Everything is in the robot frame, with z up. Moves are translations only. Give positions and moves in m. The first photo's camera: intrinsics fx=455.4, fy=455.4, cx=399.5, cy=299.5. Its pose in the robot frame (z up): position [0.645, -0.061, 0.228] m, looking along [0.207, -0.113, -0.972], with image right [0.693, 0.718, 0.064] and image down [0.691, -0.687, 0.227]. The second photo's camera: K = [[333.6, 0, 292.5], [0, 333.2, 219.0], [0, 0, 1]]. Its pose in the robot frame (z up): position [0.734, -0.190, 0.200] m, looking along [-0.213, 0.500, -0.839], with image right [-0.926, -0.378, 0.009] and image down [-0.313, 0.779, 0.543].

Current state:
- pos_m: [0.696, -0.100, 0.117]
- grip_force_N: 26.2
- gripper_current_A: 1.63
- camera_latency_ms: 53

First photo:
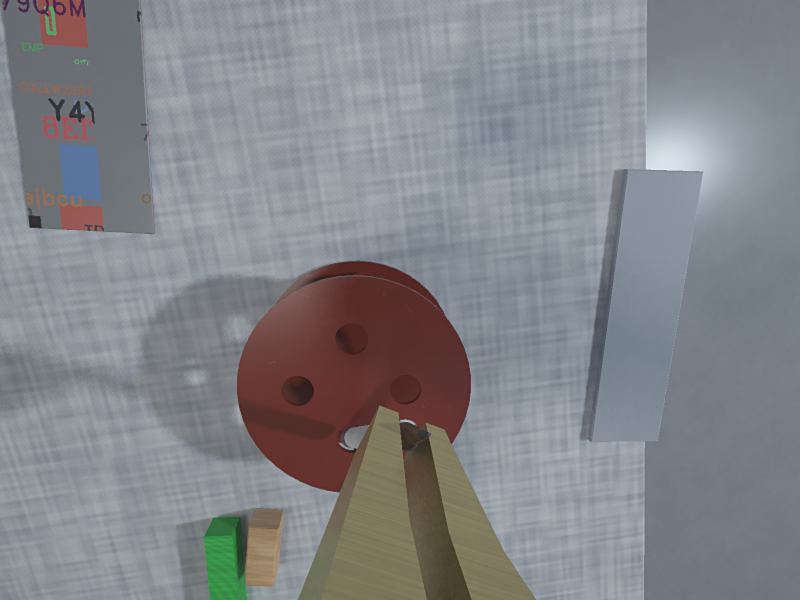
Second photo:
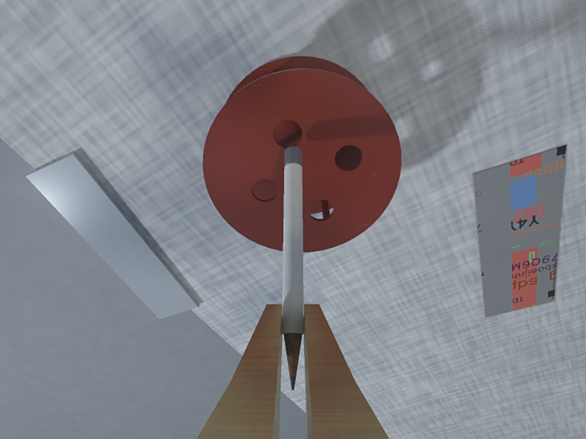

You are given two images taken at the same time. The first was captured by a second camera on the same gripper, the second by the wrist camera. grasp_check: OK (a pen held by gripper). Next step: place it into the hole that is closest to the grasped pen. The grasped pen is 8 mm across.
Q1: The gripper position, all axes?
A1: [0.696, -0.100, 0.117]
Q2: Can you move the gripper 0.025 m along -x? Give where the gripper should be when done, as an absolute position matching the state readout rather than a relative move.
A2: [0.671, -0.100, 0.117]
